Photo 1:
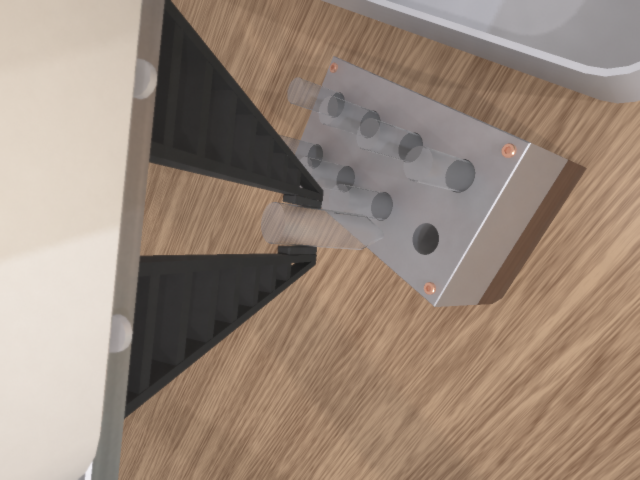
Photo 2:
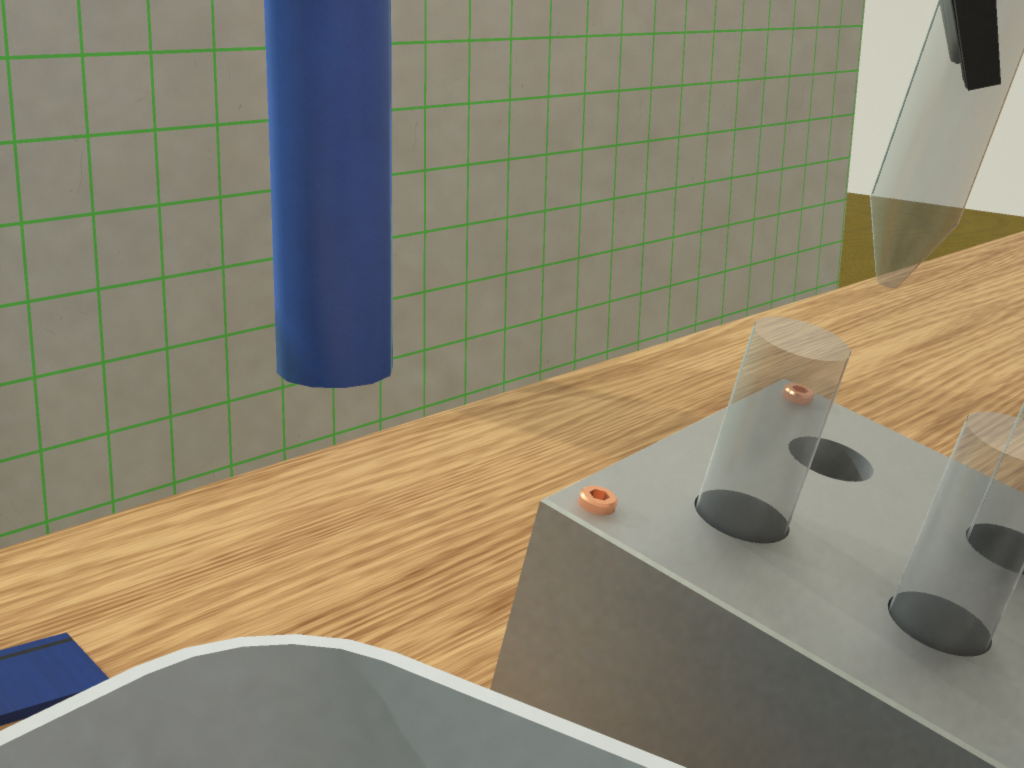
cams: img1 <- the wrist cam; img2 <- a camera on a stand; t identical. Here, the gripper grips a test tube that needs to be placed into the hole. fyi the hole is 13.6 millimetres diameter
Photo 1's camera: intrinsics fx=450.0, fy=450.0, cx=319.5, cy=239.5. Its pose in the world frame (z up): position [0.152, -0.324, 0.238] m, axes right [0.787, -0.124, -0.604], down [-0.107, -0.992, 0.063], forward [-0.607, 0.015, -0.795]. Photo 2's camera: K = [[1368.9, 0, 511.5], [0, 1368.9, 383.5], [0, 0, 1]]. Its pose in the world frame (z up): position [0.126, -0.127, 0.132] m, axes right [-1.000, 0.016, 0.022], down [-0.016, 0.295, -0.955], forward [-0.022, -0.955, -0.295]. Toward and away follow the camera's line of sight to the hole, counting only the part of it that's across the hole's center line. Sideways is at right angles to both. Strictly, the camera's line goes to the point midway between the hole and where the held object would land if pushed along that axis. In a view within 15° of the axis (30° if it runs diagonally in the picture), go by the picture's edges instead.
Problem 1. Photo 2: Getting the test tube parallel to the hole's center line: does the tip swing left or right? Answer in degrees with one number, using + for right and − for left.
0
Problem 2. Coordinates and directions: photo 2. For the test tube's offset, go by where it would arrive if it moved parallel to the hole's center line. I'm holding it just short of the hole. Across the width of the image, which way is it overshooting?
To the left.
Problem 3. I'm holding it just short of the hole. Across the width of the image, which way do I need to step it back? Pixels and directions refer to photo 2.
To the right.
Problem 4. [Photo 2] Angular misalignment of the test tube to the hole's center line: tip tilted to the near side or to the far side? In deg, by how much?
0°
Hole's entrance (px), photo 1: [425, 238]
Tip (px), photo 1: [380, 234]
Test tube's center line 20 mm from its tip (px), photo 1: [342, 230]
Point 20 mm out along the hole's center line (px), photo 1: [394, 235]
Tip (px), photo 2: [887, 283]
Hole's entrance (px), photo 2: [830, 458]
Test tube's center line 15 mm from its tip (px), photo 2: [922, 187]
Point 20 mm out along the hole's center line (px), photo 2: [872, 343]
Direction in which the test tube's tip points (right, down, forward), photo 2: [-0.22, 0.88, 0.42]
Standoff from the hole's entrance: 29 mm
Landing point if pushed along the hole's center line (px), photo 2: [824, 456]
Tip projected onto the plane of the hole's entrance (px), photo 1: [427, 239]
